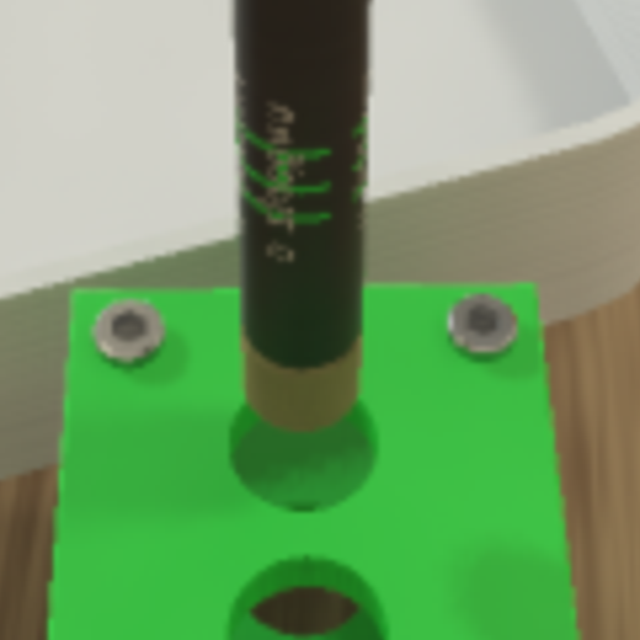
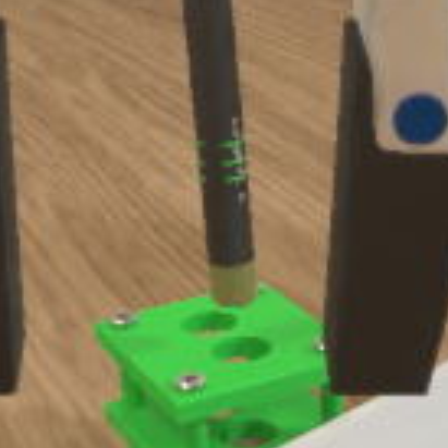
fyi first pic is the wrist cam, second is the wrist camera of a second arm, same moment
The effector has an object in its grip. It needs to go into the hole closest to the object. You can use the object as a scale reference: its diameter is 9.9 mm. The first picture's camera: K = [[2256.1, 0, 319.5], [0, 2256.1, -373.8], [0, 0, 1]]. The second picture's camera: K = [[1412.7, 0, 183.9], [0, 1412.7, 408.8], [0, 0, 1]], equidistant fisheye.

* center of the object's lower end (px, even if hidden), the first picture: (301, 385)
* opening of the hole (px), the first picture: (303, 442)
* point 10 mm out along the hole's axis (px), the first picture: (303, 374)
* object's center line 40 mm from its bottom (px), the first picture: (302, 63)
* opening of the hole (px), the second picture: (241, 349)
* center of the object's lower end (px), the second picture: (235, 300)
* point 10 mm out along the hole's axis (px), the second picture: (237, 306)
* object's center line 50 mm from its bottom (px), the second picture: (213, 70)
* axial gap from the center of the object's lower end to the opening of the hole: 11 mm
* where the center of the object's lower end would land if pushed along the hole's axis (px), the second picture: (239, 346)
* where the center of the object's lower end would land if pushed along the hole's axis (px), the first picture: (301, 457)
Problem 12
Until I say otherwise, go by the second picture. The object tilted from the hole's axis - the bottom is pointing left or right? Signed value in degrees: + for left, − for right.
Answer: 0
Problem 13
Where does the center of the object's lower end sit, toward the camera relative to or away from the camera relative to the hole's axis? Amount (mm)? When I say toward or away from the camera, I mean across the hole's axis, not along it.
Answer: away, 1 mm
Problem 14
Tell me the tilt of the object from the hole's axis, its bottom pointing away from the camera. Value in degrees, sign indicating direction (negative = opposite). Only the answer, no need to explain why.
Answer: 0
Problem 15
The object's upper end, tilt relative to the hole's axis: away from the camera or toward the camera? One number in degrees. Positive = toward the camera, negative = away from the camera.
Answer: 0
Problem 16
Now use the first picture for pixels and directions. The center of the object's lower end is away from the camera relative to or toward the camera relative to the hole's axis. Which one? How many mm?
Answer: toward, 2 mm
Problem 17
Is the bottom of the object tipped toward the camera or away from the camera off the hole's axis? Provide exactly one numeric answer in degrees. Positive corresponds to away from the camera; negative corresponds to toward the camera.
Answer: 0
